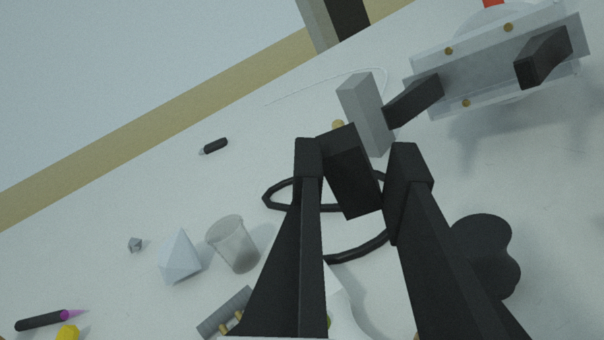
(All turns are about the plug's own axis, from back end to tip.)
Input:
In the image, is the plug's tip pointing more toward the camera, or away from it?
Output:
away
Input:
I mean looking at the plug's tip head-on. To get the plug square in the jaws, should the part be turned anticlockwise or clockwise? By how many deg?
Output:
27.0° anticlockwise
